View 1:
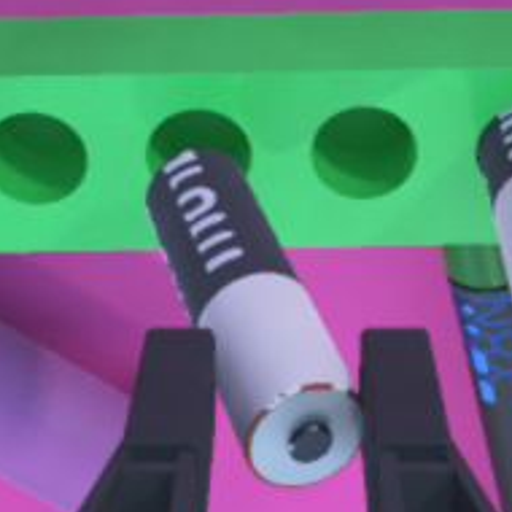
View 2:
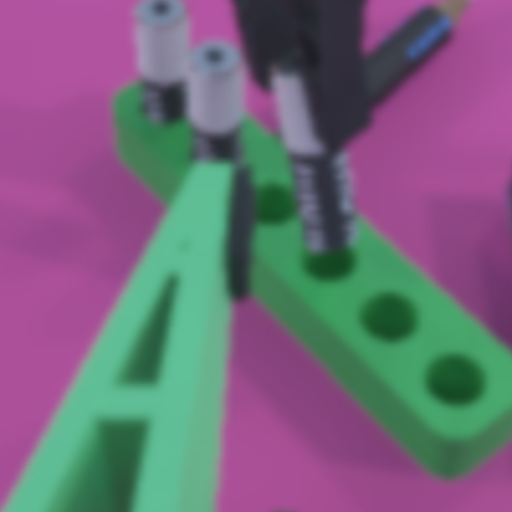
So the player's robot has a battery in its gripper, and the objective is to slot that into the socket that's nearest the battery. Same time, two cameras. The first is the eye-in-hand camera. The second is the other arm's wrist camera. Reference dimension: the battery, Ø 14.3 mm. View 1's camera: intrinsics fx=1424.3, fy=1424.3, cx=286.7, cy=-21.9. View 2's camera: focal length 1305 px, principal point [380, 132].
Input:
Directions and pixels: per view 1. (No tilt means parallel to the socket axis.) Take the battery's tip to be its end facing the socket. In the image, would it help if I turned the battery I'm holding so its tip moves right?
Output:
Yes
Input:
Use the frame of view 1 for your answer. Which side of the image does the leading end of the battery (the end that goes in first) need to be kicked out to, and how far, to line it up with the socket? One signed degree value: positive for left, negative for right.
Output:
-17.5°
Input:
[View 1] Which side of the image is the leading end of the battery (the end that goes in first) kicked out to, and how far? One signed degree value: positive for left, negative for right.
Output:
17.5°
